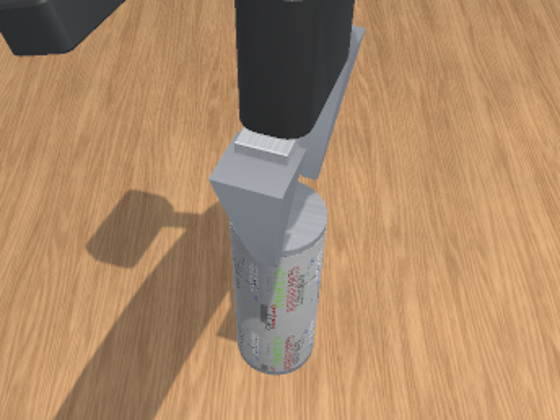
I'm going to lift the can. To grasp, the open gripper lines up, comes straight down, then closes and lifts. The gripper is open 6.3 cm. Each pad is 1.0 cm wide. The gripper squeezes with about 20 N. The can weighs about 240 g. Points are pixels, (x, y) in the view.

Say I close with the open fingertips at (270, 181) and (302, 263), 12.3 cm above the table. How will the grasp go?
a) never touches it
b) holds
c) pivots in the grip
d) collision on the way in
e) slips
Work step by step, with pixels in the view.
Way in: clear.
The fingers overlap it by 1.1 cm from their tips.
Width at the pads: 5.2 cm
Once gripped, the pads press on it head-on.
Weight: about 240 g
Center of mass: (276, 285), 0.5 cm horizontally from the middle of where it's gripped
The pads can hold that.
Answer: b
